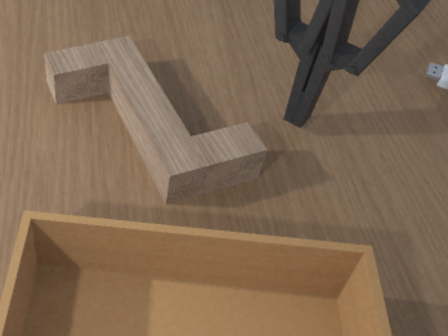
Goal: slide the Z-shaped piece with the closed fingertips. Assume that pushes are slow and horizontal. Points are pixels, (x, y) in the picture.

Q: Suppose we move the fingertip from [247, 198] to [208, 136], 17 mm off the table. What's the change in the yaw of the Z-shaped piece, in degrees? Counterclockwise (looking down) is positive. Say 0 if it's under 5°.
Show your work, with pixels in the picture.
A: In the picture, it goes mostly up.
The center of mass is at [146, 112]. Projected to the push's height, it's at [146, 107].
The push's line passes right of the center of mass.
Pushing up, right of the center of mass, turns it counterclockwise.
Answer: 10
